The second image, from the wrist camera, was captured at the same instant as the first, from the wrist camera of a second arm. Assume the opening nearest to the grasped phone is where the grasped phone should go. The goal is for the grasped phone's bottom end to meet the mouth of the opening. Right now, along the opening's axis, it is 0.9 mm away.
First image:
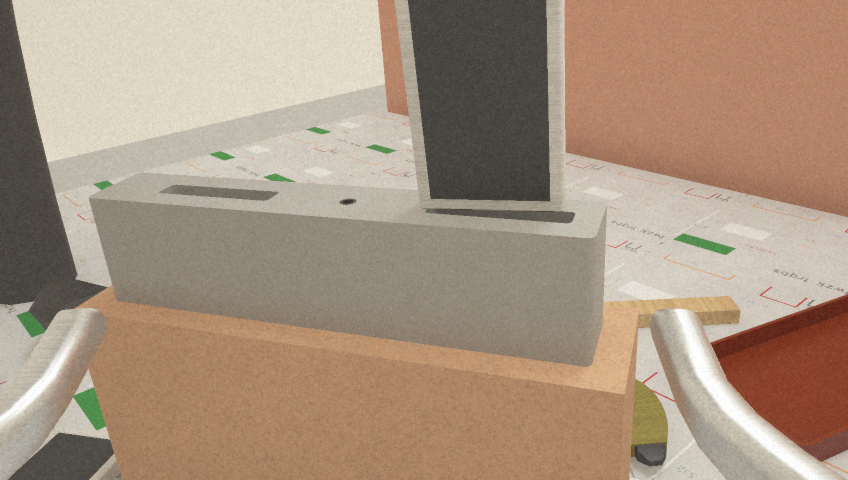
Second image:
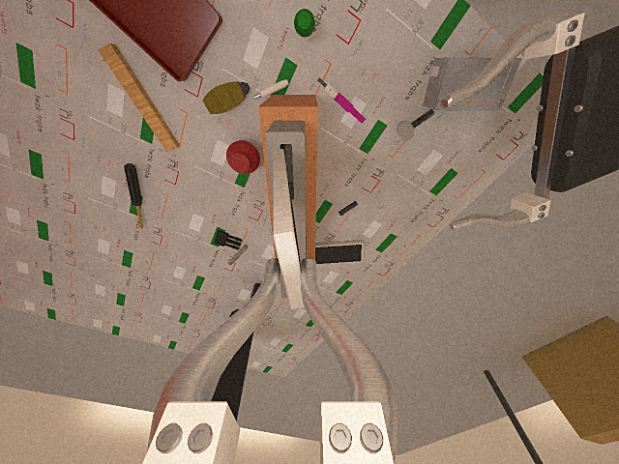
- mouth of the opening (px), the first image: [498, 212]
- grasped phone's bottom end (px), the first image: [492, 205]
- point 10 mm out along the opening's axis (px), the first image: [497, 187]
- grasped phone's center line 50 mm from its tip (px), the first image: [483, 80]
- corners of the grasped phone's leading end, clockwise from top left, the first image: [427, 199], [563, 201], [561, 212], [422, 208]
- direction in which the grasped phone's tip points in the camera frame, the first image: [0.10, 0.86, 0.50]
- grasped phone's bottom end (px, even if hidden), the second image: [283, 177]
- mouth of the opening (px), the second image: [287, 173]
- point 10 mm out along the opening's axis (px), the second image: [286, 177]
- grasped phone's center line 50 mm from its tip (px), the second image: [285, 201]
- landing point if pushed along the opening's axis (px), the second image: [283, 177]
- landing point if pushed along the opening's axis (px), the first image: [492, 207]
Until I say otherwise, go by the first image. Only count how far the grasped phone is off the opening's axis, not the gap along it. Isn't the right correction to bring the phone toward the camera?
Yes
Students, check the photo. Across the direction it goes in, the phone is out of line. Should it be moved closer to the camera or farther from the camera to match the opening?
Closer
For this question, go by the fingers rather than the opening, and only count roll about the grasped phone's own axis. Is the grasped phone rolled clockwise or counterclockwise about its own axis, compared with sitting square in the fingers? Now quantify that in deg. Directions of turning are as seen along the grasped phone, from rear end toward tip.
counterclockwise, 6 deg
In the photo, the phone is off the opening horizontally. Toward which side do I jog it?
The right side
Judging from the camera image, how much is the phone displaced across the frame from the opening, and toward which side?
2.4 mm toward the left
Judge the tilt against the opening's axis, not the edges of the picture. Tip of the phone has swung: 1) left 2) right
2
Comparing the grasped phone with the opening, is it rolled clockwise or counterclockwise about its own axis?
counterclockwise
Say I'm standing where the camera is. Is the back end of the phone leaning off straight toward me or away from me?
Toward
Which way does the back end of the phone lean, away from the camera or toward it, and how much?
Toward the camera, 7 degrees.
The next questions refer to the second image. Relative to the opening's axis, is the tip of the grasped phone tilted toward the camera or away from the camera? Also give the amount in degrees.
away, 2 deg
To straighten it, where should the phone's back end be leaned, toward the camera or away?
It should be leaned away from the camera.
